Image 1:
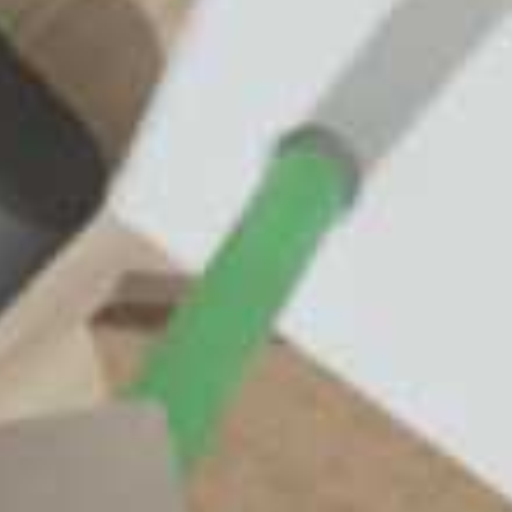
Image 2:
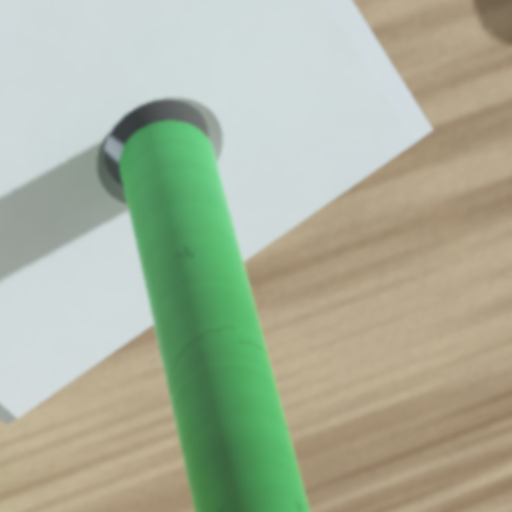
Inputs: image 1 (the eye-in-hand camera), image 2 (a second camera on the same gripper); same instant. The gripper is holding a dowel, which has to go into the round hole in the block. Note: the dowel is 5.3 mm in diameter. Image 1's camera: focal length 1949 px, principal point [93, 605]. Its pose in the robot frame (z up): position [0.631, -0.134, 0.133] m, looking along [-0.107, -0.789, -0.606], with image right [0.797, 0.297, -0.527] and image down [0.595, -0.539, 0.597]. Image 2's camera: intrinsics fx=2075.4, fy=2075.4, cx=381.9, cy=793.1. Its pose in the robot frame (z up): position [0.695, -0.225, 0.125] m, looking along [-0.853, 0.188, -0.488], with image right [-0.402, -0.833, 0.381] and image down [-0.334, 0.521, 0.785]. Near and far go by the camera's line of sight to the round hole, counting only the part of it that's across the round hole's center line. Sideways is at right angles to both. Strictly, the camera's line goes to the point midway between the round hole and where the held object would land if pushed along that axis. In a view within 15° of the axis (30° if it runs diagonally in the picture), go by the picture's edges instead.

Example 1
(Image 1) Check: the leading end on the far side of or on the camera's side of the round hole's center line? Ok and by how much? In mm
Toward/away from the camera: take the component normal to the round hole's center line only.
Far side, 0.2 mm

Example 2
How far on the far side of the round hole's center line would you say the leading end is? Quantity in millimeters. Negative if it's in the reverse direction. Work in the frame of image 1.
0.2

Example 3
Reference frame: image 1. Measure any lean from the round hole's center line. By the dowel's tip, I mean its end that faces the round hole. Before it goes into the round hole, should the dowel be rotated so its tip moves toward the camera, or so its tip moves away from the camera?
It should be rotated so its tip moves toward the camera.

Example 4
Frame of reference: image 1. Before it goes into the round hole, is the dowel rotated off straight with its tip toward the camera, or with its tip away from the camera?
It's rotated with its tip away from the camera.

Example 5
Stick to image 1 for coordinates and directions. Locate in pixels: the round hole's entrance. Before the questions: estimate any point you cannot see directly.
[311, 176]

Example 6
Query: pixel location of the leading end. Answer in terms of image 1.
[308, 184]

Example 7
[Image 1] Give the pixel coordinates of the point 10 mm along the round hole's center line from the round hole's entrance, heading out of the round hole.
[234, 254]

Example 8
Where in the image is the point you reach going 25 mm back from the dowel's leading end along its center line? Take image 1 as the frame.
[178, 398]

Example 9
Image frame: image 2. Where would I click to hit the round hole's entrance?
[160, 153]

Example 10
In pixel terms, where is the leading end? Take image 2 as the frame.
[165, 155]

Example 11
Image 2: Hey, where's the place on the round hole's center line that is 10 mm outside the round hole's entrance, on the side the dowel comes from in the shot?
[222, 272]

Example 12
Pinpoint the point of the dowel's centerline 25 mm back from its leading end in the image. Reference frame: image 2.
[241, 467]

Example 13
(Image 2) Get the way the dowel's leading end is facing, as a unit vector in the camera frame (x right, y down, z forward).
[-0.21, -0.78, 0.59]

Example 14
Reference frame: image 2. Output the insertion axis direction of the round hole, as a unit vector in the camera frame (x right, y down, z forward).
[-0.38, -0.79, 0.49]

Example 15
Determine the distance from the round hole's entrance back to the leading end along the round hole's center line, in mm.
0.6 mm

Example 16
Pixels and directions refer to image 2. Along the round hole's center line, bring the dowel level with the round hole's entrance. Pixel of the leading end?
[162, 149]

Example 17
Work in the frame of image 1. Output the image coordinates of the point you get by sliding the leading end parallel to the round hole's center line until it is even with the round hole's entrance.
[312, 180]
